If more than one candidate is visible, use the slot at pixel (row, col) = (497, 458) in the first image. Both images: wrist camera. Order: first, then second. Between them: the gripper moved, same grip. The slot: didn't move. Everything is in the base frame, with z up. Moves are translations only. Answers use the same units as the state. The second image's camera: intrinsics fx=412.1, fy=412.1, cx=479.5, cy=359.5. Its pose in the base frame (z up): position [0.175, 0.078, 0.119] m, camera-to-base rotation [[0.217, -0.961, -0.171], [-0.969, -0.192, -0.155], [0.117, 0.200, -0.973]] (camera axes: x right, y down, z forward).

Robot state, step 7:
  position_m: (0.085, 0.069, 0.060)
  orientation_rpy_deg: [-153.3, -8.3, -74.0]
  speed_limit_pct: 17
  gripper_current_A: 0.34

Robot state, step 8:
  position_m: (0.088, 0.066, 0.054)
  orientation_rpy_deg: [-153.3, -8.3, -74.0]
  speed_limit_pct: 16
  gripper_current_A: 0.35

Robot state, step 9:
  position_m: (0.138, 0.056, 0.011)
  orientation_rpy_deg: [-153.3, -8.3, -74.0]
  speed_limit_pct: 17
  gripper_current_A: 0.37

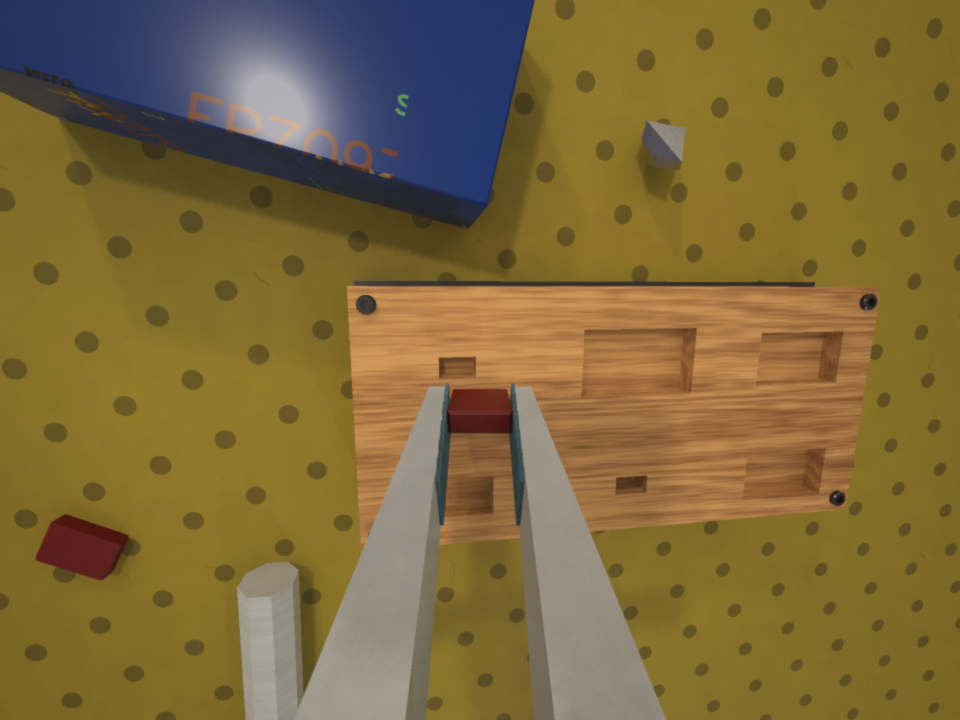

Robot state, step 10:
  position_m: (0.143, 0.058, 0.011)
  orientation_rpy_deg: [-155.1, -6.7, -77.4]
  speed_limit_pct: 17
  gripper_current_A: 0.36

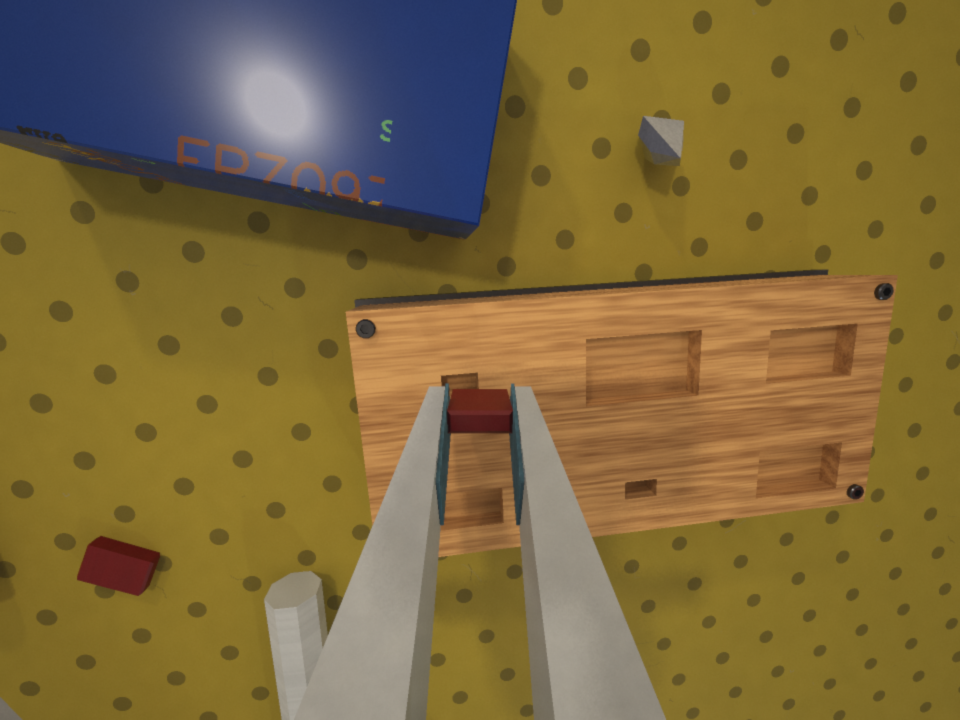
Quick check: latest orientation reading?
[-155.1, -6.7, -77.4]
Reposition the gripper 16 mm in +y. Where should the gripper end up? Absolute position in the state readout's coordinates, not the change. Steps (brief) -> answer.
Now at (0.143, 0.058, 0.011)
Move by (0.000, 0.016, 0.000)
x: 0.143 + 0.000 = 0.143
y: 0.058 + 0.016 = 0.074
z: 0.011 + 0.000 = 0.011
=> (0.143, 0.074, 0.011)
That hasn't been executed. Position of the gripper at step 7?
(0.085, 0.069, 0.060)
